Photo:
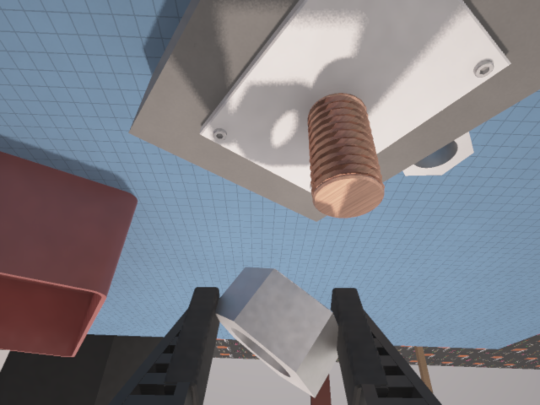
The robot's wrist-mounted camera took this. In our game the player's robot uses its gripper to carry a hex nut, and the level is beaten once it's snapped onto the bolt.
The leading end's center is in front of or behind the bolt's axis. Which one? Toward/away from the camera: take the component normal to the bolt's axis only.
Behind

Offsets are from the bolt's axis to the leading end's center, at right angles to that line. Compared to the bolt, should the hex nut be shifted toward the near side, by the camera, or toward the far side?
Toward the near side, 23.6 mm.

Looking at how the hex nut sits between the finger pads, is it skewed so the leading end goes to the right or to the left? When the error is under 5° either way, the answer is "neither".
Right

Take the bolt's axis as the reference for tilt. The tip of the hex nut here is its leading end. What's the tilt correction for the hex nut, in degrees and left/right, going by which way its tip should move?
34.8° left

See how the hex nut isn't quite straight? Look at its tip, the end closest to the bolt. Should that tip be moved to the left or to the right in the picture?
Left

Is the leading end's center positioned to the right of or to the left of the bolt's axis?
Left

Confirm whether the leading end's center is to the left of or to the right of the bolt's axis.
Left

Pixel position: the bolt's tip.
x=347, y=199

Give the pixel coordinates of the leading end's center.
x=293, y=302

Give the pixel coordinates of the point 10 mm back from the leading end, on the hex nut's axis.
x=274, y=330

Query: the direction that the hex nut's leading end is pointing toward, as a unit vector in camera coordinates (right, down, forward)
[0.59, -0.68, 0.44]

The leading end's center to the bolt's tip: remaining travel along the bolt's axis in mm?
19.9 mm

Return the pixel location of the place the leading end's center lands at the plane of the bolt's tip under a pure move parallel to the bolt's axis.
x=293, y=244
